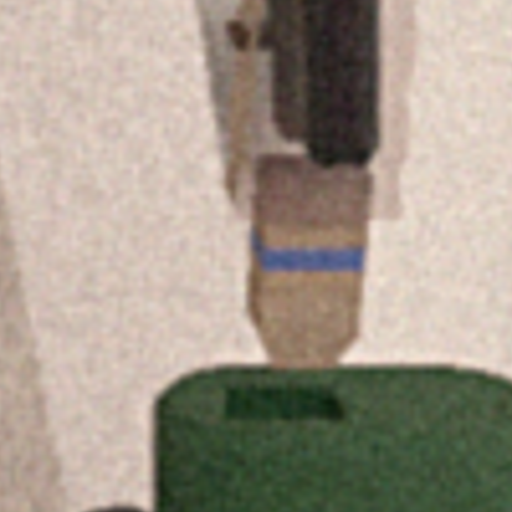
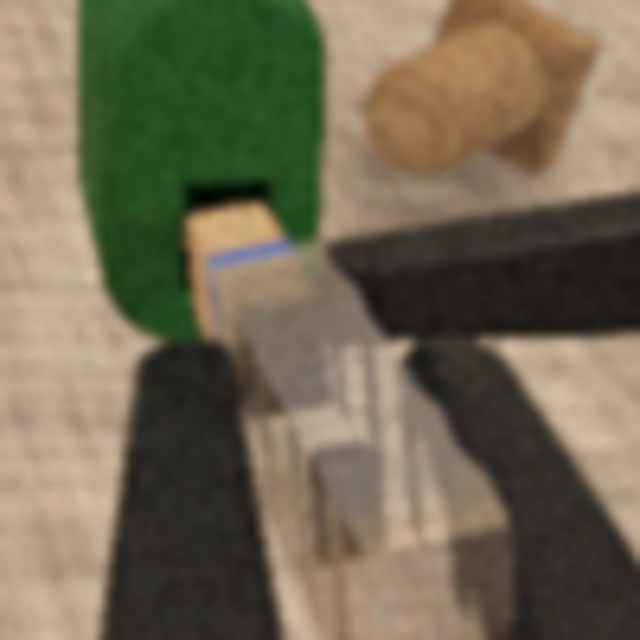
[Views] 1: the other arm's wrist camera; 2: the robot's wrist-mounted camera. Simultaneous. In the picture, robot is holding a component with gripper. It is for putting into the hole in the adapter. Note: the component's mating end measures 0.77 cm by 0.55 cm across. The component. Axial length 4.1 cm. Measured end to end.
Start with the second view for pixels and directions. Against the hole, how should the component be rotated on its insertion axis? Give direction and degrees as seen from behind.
Clockwise 6°
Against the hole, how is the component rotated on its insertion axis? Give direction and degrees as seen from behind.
Anticlockwise 6°
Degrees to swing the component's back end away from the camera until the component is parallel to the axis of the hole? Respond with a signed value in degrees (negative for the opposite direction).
+1
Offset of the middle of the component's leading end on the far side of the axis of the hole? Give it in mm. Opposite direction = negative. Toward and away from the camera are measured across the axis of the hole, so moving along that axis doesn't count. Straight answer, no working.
-1.8
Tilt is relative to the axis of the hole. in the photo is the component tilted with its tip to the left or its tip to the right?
left
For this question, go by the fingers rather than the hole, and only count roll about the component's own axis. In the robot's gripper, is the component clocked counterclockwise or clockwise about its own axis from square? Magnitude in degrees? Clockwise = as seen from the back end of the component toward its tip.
Counterclockwise, 7°
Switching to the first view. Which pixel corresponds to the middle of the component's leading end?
(298, 360)
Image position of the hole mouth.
(281, 400)
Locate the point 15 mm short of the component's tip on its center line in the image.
(312, 173)
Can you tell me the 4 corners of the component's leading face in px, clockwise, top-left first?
(264, 351), (321, 351), (333, 369), (273, 369)
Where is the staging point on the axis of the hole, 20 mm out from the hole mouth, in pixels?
(285, 143)
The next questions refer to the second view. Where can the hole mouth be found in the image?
(228, 237)
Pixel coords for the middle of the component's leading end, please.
(218, 241)
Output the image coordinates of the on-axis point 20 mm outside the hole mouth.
(291, 404)
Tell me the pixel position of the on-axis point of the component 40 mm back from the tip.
(438, 623)
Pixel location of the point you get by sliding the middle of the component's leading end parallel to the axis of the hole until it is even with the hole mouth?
(211, 221)
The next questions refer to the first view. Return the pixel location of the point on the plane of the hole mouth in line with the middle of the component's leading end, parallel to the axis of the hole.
(297, 394)
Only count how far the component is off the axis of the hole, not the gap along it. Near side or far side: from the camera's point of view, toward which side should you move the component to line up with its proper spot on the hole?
Near side
